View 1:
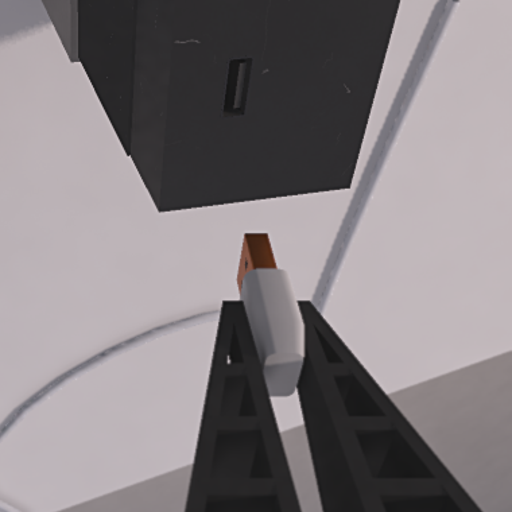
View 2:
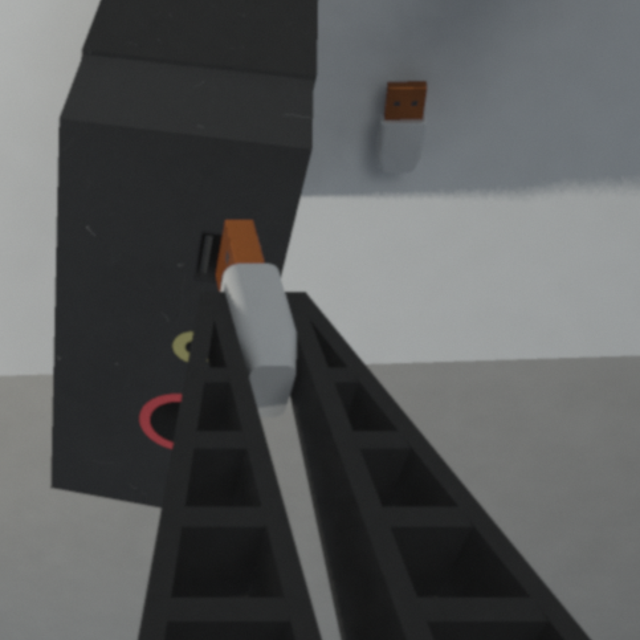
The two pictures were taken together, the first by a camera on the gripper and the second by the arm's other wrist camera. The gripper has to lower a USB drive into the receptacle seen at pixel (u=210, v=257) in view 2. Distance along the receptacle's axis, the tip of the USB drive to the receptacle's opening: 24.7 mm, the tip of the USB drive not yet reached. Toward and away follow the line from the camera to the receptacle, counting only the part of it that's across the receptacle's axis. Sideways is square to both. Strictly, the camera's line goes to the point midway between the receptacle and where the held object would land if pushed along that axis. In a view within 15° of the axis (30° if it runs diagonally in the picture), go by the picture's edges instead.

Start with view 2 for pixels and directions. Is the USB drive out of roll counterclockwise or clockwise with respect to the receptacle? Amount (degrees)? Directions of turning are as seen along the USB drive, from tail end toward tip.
0 deg
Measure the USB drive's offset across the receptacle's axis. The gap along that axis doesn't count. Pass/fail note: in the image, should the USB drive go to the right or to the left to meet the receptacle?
To the left
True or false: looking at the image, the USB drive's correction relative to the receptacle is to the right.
False
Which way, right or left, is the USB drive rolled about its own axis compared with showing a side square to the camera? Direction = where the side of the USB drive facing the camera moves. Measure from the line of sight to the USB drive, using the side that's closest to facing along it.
right
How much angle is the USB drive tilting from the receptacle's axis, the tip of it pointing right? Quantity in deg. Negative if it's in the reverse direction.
-13
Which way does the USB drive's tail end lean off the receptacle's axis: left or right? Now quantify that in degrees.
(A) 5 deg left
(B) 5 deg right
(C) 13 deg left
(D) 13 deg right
D
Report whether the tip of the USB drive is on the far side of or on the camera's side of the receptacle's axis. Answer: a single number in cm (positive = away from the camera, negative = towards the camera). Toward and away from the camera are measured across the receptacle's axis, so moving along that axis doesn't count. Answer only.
-2.31
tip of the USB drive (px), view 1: (251, 256)
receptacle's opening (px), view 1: (237, 88)
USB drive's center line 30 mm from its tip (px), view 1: (278, 367)
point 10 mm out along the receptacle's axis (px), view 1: (255, 111)
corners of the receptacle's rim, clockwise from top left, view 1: (229, 59), (252, 57), (244, 114), (222, 117)
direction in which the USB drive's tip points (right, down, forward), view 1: [0.00, -0.68, 0.73]
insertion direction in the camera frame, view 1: [-0.22, -0.66, 0.72]
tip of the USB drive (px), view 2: (233, 247)
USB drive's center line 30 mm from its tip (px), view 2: (266, 382)
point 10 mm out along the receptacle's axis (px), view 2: (205, 290)
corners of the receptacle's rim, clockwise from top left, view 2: (202, 232), (226, 235), (218, 282), (194, 278)
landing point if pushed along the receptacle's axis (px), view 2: (243, 162)
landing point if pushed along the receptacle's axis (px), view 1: (210, 188)
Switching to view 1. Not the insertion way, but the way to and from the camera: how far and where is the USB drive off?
17.1 mm too far from the camera
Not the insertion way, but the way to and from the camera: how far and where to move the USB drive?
17.1 mm closer to the camera
